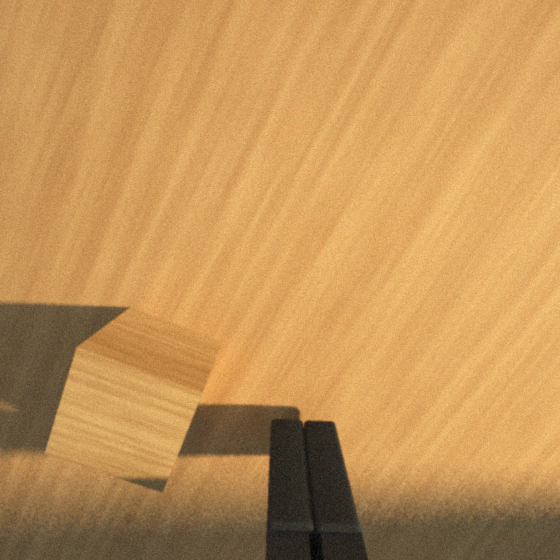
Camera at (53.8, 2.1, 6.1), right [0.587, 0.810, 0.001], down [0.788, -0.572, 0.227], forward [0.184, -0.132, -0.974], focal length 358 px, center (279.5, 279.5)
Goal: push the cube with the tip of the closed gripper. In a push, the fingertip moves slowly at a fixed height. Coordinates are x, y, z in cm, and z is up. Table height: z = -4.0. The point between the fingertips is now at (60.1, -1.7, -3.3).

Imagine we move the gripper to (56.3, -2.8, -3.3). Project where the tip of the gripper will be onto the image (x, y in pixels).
(193, 371)

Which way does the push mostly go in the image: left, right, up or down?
left

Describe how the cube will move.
It slides, and turns counterclockwise by about 20° (seen from above).
